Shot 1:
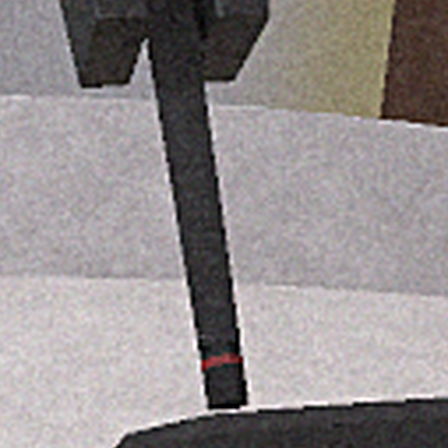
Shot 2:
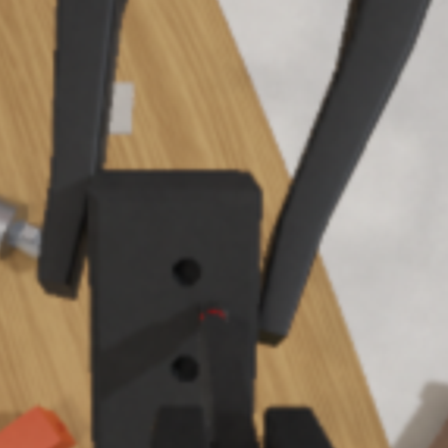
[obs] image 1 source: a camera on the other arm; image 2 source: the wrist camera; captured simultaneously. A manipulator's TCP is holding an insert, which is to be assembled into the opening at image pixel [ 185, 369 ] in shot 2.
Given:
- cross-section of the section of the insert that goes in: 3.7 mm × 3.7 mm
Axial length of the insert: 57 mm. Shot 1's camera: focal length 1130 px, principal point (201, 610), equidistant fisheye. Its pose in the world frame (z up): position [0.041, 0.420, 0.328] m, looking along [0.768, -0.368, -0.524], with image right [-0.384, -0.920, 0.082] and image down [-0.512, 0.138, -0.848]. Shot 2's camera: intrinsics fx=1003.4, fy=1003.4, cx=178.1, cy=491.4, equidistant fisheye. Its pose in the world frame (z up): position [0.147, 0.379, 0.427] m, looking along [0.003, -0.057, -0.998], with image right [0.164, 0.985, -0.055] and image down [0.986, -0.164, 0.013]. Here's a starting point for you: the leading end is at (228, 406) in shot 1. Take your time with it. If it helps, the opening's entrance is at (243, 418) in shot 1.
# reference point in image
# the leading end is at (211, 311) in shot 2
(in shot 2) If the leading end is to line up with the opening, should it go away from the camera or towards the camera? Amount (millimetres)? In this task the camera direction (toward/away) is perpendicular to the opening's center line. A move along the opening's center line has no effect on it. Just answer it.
away, 8 mm
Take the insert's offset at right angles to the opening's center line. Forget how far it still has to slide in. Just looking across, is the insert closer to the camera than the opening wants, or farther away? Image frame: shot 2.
closer
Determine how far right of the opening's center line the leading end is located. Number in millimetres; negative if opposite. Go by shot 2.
5
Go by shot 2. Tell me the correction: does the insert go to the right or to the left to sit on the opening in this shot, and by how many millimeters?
To the left, 5 millimeters
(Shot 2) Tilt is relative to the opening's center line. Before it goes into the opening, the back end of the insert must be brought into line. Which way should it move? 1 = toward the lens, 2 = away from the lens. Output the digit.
1
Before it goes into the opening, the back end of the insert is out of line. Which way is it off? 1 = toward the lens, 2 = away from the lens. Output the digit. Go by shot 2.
2
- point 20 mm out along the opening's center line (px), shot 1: (224, 214)
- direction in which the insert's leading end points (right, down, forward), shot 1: [0.14, 0.99, -0.04]
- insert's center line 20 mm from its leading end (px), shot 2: (221, 385)
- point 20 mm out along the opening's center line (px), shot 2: (189, 422)
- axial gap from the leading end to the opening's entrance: 1 mm
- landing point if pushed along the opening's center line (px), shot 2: (211, 309)
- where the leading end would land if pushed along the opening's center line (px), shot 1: (229, 417)
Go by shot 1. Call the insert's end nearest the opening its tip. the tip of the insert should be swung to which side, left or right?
left
